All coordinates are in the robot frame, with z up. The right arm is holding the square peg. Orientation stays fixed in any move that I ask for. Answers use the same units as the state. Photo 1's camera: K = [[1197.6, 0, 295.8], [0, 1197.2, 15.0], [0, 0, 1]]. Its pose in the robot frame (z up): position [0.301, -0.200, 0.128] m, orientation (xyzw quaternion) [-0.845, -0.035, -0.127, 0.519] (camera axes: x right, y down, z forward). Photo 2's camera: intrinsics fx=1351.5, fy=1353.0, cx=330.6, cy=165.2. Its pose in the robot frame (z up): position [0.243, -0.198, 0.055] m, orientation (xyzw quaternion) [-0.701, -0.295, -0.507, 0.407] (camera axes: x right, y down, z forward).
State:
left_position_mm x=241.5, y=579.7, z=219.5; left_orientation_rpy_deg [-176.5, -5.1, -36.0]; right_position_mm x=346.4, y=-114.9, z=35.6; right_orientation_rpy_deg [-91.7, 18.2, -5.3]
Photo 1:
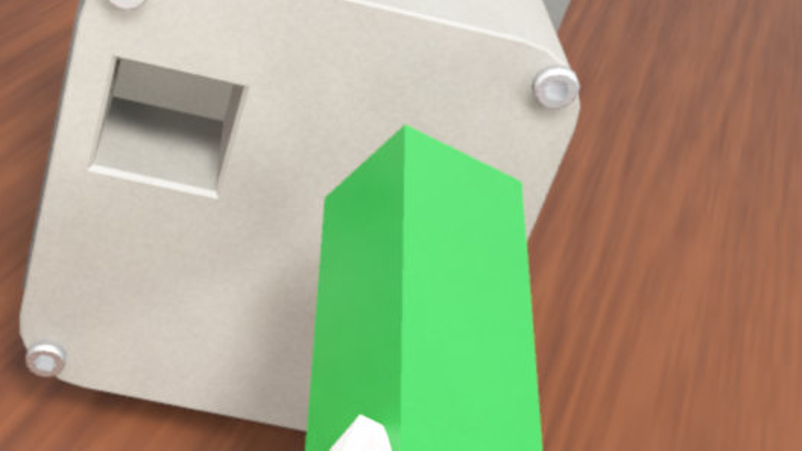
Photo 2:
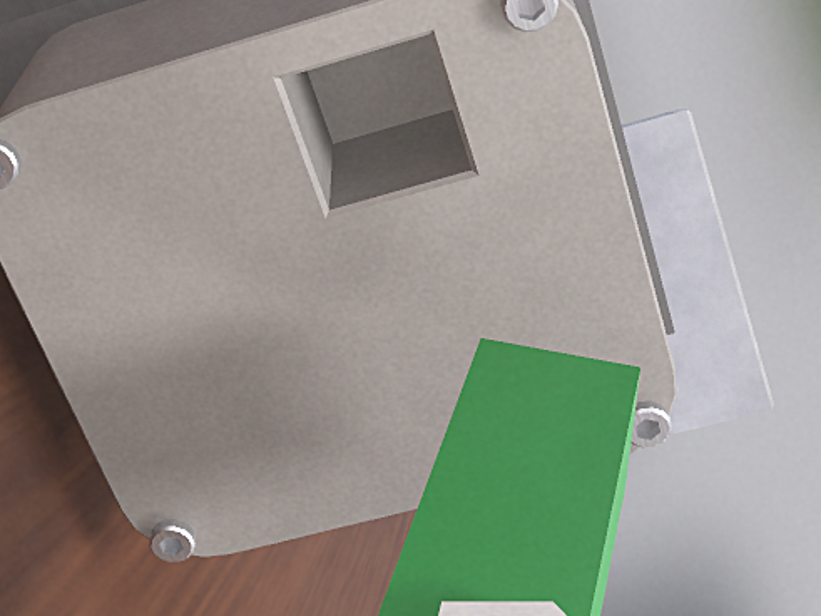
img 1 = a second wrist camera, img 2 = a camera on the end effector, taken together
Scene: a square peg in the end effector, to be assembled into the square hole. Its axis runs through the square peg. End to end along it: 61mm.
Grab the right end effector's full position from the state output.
x=346.4, y=-114.9, z=35.6
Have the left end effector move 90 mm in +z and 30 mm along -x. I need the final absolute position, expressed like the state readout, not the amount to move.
x=211.5, y=579.7, z=309.5
